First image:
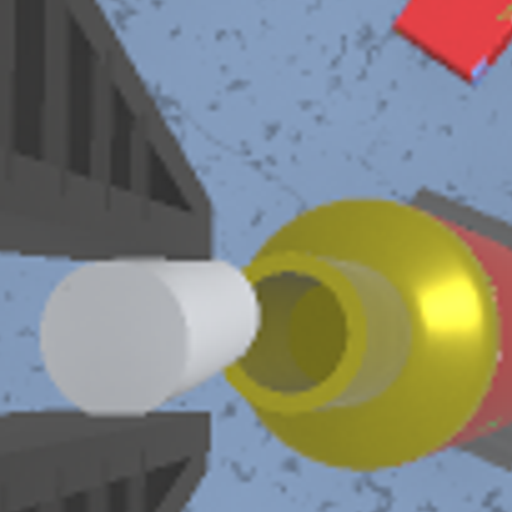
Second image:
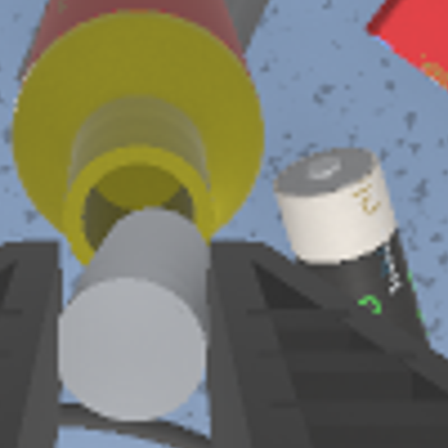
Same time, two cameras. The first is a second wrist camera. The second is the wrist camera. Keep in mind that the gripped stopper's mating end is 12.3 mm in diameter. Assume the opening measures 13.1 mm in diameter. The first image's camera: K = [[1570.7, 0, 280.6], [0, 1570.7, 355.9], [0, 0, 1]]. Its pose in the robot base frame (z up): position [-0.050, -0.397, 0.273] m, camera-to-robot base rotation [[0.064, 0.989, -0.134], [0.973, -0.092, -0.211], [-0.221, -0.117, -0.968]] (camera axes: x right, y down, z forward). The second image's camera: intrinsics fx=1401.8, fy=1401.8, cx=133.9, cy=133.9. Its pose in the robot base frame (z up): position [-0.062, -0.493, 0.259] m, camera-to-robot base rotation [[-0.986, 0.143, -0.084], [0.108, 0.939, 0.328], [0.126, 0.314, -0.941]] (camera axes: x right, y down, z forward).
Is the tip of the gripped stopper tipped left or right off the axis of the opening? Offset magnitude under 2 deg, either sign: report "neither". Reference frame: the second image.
Right
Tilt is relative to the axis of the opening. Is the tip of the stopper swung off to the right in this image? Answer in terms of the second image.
Yes.
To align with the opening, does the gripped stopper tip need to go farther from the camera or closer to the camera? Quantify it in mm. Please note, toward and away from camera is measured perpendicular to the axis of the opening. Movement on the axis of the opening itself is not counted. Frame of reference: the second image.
Farther, 2.5 mm
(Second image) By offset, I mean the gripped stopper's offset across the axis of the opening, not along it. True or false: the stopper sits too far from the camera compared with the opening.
False
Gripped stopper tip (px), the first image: (204, 313)
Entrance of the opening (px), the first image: (288, 332)
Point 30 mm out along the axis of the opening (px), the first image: (196, 330)
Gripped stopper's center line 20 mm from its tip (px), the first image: (125, 336)
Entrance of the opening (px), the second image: (138, 218)
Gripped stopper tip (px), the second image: (155, 259)
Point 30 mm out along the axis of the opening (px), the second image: (139, 321)
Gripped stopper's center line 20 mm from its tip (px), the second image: (132, 338)
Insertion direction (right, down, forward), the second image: [0.00, -0.27, 0.96]
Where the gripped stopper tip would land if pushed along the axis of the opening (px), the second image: (153, 197)
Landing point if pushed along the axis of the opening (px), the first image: (265, 317)
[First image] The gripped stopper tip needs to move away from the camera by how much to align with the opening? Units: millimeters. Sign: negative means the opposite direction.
-2.6
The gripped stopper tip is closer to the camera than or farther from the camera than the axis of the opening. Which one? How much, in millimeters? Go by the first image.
Farther, 2.6 mm
